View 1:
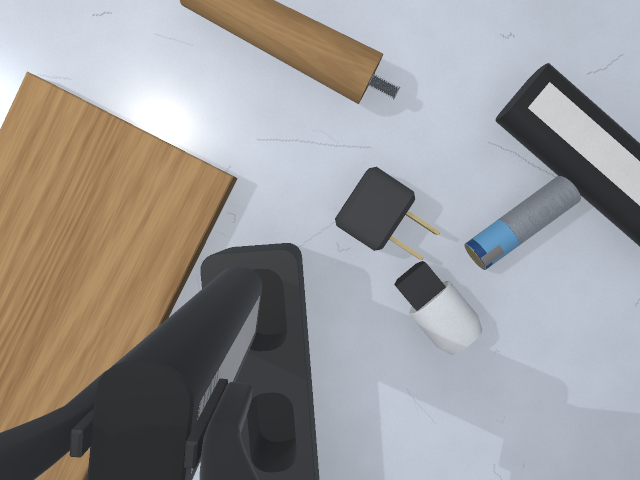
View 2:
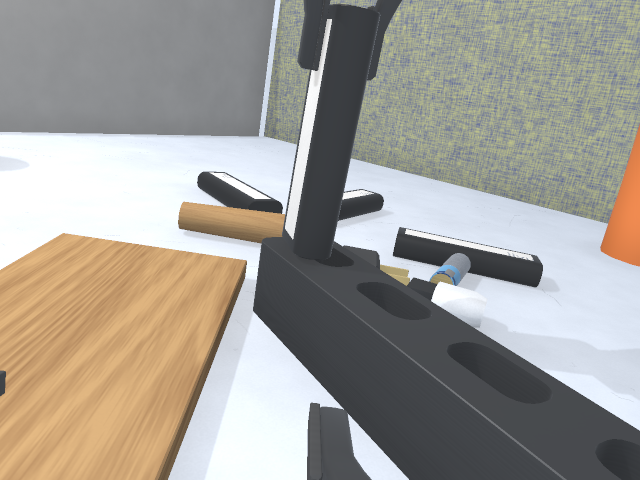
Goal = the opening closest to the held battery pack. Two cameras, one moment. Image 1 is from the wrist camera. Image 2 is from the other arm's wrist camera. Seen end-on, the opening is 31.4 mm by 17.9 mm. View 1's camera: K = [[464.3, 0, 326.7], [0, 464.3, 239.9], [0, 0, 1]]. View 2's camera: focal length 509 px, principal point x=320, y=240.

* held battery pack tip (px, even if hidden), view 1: x=237, y=306
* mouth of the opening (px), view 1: x=261, y=310
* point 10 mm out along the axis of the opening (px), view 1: x=258, y=316
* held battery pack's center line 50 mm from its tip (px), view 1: x=203, y=354
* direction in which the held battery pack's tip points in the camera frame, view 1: [-0.02, -0.11, 0.99]
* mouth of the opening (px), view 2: x=324, y=253
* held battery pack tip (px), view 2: x=305, y=245
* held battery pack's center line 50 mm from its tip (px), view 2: x=327, y=129
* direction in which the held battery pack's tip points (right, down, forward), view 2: [-0.18, 0.93, 0.33]
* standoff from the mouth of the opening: 2.7 mm
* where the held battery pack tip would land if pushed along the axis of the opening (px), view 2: x=304, y=251
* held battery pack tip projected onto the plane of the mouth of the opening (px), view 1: x=238, y=305
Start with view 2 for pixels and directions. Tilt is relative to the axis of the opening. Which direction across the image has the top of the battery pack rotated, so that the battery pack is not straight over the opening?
Right
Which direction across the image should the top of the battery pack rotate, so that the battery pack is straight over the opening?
Left
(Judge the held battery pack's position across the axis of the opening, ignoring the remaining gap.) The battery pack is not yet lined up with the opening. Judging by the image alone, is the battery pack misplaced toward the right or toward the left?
Toward the left
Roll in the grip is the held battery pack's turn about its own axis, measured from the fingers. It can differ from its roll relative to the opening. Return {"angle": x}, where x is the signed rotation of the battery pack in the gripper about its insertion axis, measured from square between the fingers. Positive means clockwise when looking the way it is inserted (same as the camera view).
{"angle": 2}
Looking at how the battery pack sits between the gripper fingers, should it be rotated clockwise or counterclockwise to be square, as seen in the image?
Counterclockwise
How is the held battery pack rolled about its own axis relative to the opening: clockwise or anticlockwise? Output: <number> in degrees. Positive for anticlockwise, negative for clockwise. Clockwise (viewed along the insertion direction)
-13
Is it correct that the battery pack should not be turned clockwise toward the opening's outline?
Yes
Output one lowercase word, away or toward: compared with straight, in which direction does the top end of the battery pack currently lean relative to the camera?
toward
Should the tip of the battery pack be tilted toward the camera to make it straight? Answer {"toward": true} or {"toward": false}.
{"toward": true}
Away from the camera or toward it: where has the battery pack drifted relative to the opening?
Toward it
